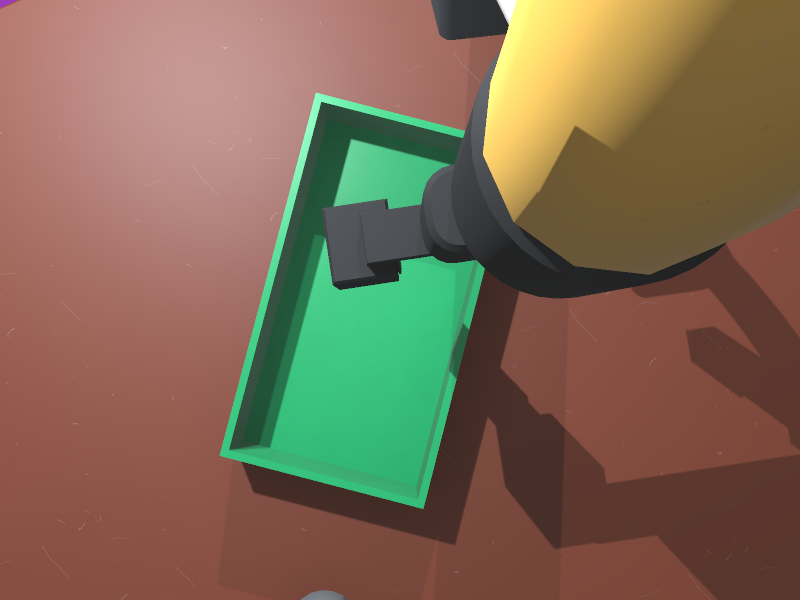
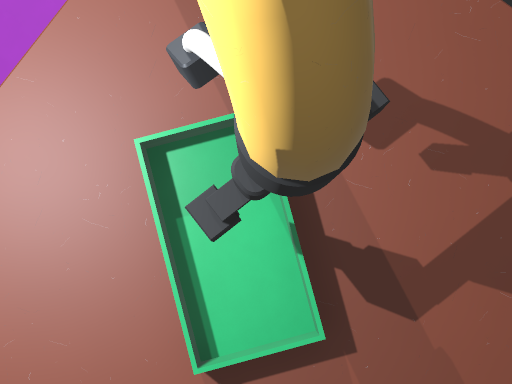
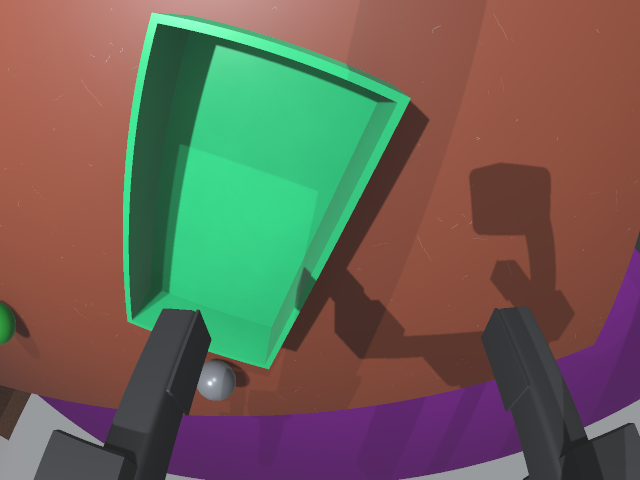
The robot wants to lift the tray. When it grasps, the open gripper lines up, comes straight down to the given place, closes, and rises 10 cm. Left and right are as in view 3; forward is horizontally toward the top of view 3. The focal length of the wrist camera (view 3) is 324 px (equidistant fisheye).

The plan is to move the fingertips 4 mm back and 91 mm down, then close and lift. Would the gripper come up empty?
No.
